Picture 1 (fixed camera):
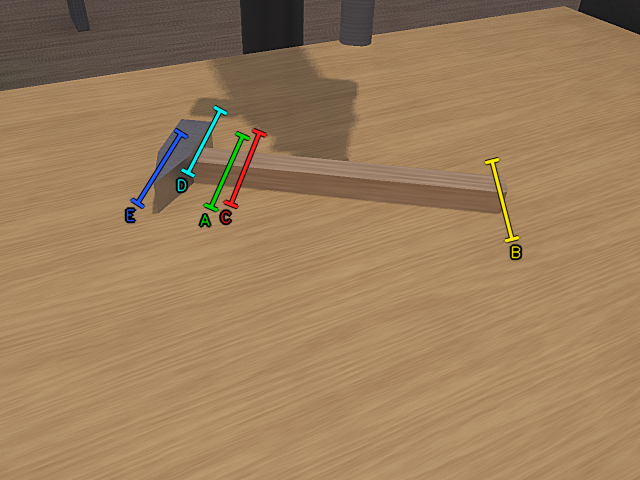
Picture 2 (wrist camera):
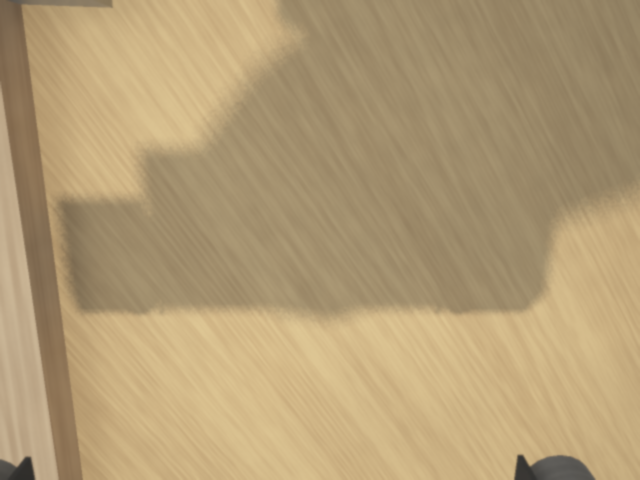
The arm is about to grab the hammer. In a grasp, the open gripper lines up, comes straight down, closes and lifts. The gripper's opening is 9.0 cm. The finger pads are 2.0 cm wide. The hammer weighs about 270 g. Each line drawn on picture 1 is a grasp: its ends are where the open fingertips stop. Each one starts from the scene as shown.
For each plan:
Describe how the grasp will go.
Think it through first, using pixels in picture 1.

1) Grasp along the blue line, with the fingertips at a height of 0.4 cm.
Open fingertips: [137, 203] and [181, 133]
Way in: clear.
The fingers overlap it by 1.7 cm from their tips.
They meet a corner or a slope.
That's too steep for friction to hold.
Answer: It slips out as the fingers close.

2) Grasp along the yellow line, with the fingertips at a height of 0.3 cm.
Open fingertips: [511, 239] and [492, 161]
Way in: clear.
The fingers overlap it by 1.3 cm from their tips.
Width at the pads: 1.8 cm
Once gripped, the pads press on it head-on.
Weight: about 270 g
Center of mass: [204, 160], 19.3 cm horizontally from the middle of where it's gripped
That's more twist than the pads can resist.
Answer: It swings in the fingers, since they grip too far from its center of mass.

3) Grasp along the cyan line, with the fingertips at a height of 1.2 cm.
Open fingertips: [188, 172] and [220, 110]
Way in: a finger hits the hammer at [171, 159].
Answer: A finger hits the hammer on the way in.
